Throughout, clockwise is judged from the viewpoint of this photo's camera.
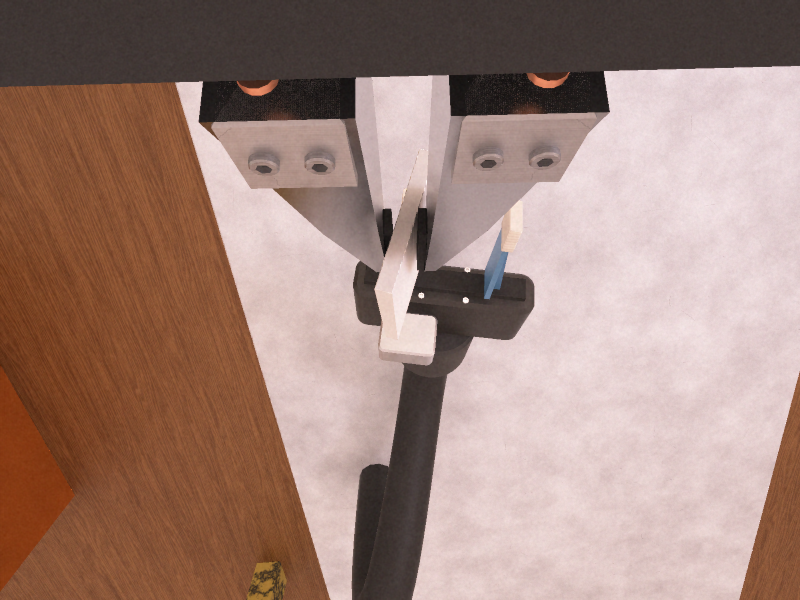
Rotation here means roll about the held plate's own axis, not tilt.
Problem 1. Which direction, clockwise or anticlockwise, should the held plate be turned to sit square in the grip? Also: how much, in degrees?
17 deg anticlockwise
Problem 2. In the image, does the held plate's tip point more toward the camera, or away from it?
Away
